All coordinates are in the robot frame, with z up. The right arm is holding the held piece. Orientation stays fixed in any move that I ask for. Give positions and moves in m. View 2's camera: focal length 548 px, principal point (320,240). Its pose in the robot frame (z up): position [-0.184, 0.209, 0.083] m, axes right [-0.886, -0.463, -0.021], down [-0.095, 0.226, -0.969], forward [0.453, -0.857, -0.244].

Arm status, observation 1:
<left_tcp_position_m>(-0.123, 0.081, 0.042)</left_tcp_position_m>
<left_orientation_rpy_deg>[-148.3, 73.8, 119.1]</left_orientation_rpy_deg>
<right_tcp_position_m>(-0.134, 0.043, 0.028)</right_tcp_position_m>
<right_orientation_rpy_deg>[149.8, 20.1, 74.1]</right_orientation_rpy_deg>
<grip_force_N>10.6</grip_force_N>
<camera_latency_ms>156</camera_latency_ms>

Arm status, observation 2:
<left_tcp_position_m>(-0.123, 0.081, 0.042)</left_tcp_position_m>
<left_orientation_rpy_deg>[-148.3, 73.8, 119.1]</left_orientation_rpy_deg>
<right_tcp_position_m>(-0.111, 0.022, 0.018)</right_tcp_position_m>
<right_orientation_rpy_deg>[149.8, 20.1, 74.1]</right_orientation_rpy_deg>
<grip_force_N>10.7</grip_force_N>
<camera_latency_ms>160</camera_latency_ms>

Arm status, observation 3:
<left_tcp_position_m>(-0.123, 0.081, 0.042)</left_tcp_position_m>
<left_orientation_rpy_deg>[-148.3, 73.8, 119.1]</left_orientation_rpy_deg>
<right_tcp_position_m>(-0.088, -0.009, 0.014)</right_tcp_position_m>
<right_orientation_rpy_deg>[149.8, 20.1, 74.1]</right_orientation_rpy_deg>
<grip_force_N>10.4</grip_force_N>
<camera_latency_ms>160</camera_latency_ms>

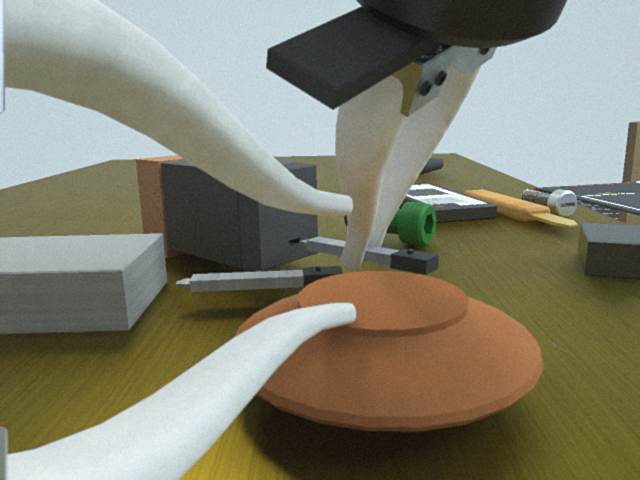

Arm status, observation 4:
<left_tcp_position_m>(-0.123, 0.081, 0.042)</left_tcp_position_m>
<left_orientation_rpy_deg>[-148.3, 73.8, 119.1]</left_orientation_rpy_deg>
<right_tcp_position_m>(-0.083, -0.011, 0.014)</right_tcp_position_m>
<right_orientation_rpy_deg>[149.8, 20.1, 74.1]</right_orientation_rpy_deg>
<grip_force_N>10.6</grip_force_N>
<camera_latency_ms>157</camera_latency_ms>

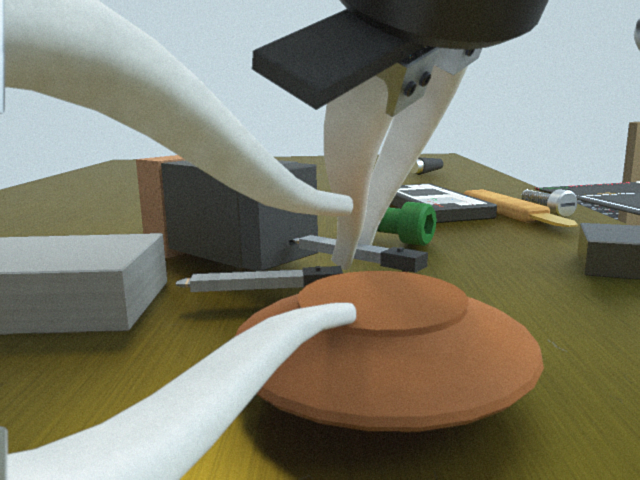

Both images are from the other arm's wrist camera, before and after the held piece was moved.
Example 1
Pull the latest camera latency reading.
157 ms
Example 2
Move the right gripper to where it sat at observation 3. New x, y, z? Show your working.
Now at (-0.083, -0.011, 0.014)
Move by (-0.005, 0.002, 0.000)
x: -0.083 - 0.005 = -0.088
y: -0.011 + 0.002 = -0.009
z: 0.014 + 0.000 = 0.014
Answer: (-0.088, -0.009, 0.014)
